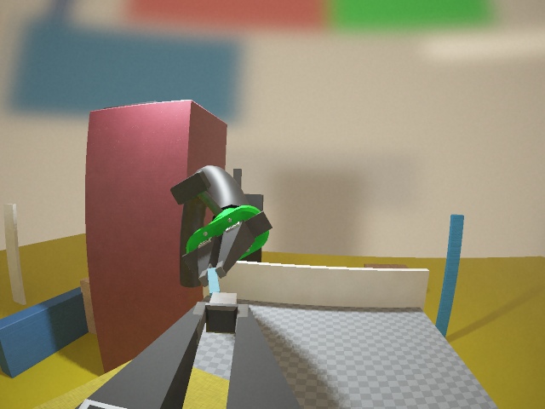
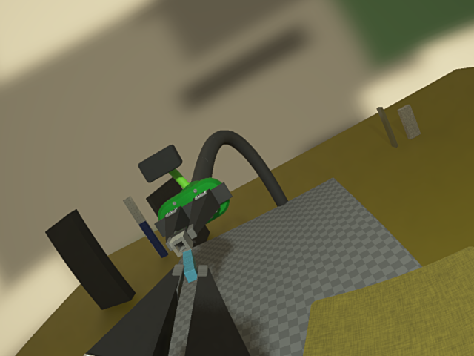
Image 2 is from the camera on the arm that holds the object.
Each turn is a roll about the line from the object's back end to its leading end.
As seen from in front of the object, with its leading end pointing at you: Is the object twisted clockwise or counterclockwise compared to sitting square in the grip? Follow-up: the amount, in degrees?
Clockwise, 22°

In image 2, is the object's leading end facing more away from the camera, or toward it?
Away

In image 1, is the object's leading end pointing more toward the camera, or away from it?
Toward
